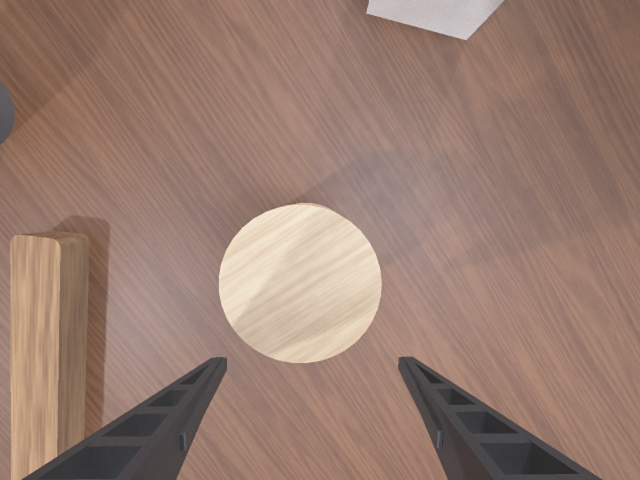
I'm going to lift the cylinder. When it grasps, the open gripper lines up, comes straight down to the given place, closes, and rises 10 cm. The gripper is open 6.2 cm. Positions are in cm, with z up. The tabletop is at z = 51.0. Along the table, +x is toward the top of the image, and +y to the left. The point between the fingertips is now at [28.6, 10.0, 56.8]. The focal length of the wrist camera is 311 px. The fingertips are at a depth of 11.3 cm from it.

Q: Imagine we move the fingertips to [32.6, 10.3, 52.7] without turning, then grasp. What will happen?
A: It's held firmly, and lifts cleanly.
